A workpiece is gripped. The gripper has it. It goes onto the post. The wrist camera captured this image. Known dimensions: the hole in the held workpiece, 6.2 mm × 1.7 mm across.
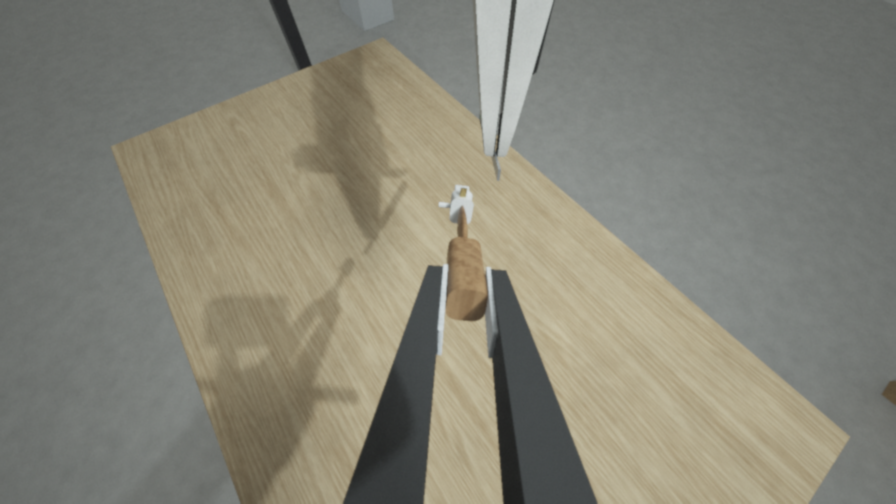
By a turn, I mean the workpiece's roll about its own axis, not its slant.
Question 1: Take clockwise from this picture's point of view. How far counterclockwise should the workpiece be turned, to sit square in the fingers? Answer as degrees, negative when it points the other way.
+3.9
